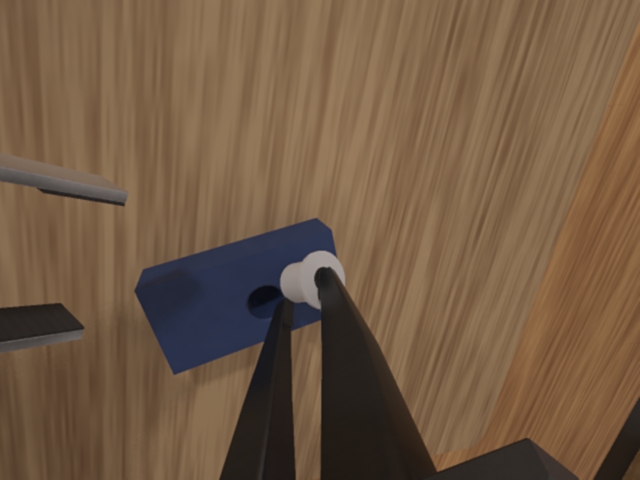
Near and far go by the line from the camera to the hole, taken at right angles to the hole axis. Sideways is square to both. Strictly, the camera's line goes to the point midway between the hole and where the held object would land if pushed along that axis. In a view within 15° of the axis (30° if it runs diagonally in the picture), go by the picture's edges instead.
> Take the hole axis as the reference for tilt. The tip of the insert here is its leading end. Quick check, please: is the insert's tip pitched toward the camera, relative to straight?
No
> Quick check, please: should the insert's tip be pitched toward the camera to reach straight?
Yes
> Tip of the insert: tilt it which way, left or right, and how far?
30° to the right
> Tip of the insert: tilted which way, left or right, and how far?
30° to the left
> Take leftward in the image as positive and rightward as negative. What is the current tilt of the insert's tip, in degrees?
30°
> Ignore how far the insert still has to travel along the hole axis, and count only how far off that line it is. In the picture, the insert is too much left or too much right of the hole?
Too much right
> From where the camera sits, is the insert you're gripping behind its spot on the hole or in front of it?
In front
